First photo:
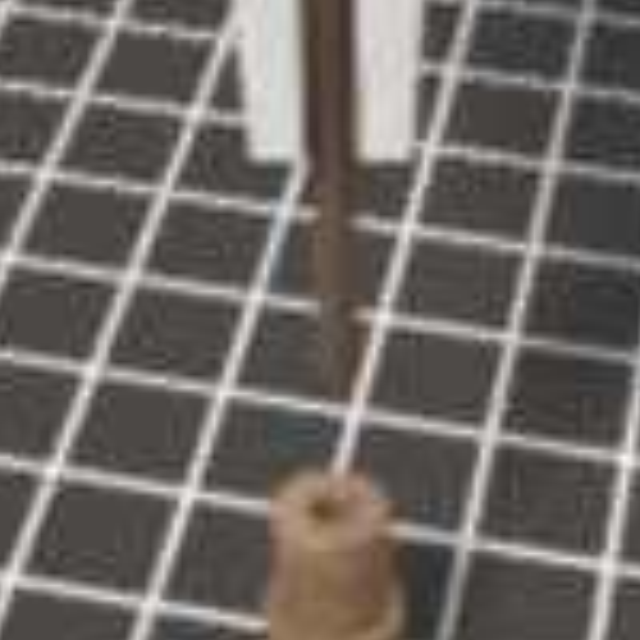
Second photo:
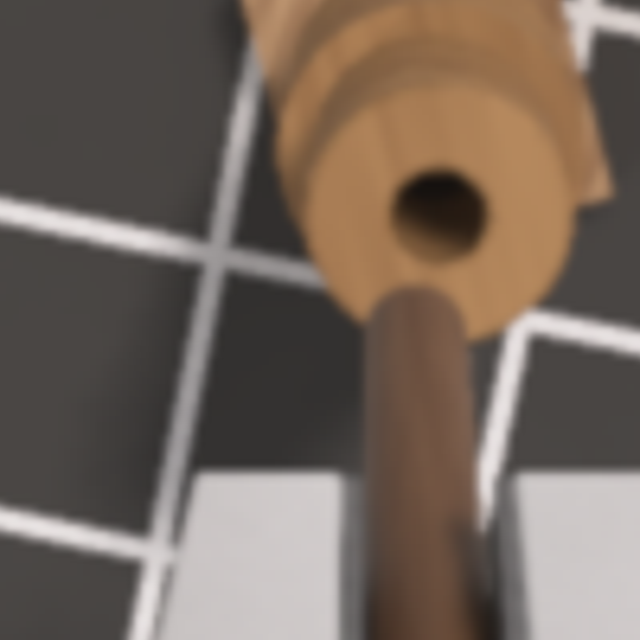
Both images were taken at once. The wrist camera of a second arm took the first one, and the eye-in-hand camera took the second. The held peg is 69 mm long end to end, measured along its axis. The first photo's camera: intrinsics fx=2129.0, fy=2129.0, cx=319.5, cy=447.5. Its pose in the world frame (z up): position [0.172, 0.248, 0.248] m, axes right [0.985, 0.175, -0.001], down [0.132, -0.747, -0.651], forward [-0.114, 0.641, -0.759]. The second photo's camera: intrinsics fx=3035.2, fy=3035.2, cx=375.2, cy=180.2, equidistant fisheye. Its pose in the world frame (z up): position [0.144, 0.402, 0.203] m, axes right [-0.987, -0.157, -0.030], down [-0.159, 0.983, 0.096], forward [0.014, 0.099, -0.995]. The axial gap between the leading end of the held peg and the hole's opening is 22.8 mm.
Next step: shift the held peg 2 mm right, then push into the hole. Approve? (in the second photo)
No. Swing the held peg's tail end 4 deg up in the image, pivoting on its leading end. Then make that move, and slide it straight in.
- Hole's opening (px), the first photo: (330, 507)
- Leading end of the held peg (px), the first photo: (339, 373)
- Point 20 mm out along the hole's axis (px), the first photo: (326, 392)
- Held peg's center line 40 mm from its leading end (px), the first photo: (331, 86)
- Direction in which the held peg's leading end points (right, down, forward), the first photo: [0.03, 0.78, 0.62]
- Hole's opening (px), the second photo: (439, 218)
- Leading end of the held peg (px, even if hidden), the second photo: (415, 328)
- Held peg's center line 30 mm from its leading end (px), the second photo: (425, 571)
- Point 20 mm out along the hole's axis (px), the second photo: (447, 307)
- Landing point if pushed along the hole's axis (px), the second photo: (410, 224)
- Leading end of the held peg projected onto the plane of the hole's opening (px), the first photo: (343, 505)
